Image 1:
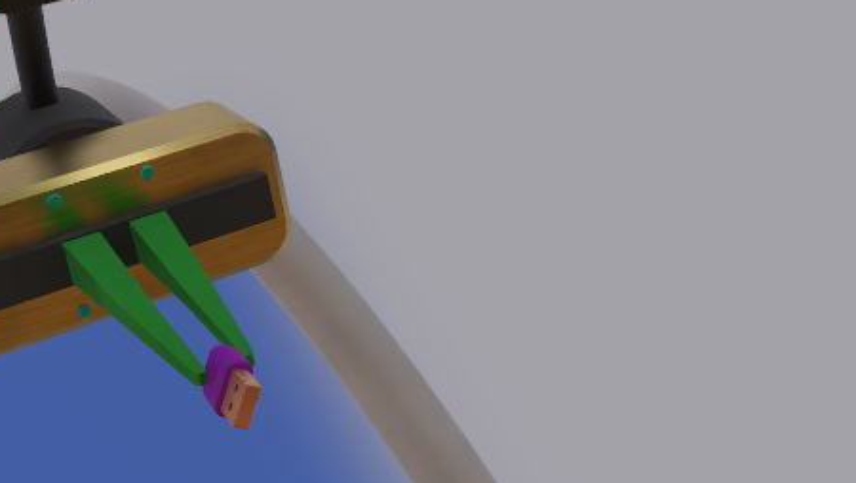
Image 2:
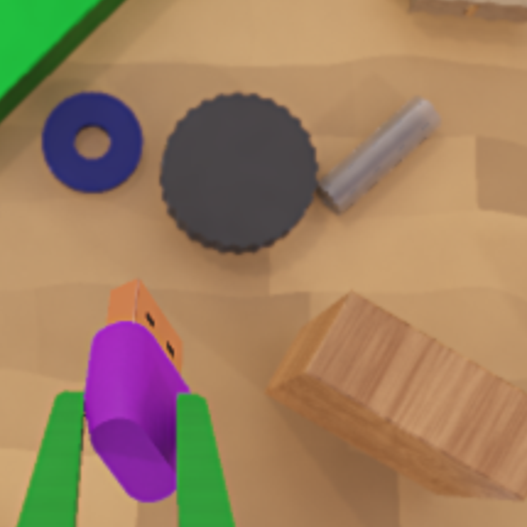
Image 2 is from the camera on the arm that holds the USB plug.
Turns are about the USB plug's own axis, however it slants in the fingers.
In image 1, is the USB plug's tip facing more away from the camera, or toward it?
toward
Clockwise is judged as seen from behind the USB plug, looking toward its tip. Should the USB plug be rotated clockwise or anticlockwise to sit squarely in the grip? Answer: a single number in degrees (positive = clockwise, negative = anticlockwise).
+31
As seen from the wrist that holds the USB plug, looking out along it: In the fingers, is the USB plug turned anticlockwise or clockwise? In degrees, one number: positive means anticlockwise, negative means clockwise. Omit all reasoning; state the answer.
+31
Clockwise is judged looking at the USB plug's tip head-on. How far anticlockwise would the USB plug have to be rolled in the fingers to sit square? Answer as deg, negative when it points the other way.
+31
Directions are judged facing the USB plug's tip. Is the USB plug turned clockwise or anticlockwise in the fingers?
clockwise
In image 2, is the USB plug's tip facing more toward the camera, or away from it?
away
